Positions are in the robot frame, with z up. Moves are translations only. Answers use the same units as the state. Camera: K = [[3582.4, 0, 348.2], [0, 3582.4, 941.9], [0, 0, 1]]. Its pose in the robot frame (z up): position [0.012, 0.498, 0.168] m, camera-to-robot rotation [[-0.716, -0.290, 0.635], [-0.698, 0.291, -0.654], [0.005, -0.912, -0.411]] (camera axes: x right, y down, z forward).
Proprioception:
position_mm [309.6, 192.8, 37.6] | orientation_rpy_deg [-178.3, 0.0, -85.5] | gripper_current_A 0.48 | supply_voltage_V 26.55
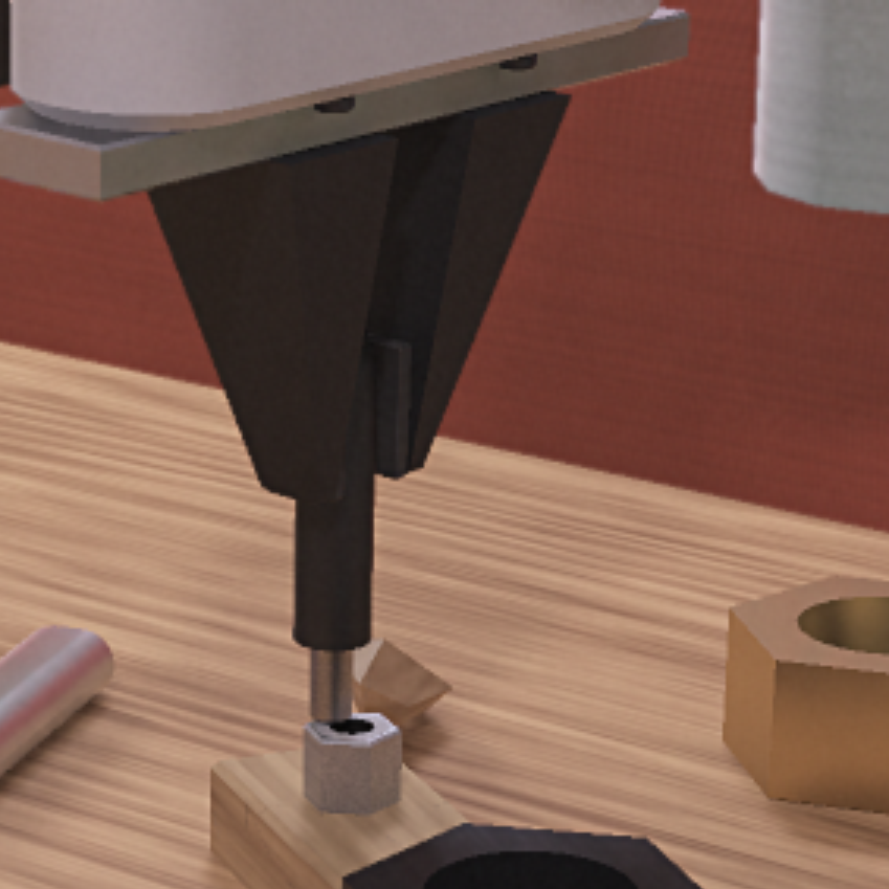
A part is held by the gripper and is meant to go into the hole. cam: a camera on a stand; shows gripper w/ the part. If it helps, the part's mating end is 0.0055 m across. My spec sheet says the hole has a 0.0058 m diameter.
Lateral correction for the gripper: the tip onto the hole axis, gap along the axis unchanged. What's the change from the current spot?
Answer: [-3.2, -0.6, 0.0]
